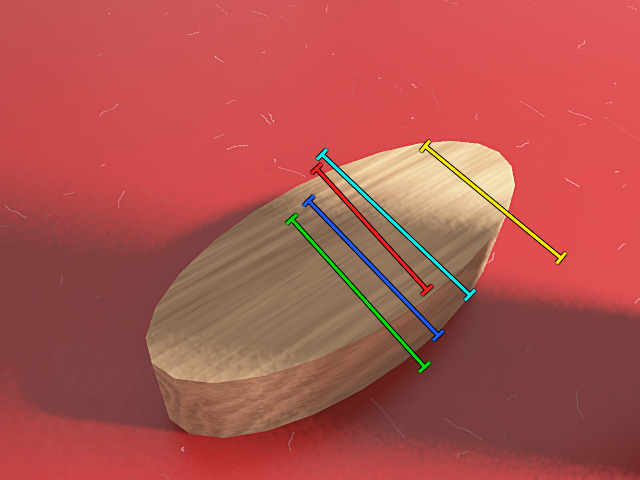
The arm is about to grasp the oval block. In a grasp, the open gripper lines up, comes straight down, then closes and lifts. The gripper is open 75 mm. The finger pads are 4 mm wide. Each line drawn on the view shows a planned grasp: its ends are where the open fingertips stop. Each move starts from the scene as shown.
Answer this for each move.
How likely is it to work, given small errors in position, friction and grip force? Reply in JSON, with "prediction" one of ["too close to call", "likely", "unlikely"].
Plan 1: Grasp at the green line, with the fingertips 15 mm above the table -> {"prediction": "likely"}
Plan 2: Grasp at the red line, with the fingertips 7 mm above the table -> {"prediction": "unlikely"}
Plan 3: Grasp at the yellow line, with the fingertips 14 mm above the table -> {"prediction": "unlikely"}
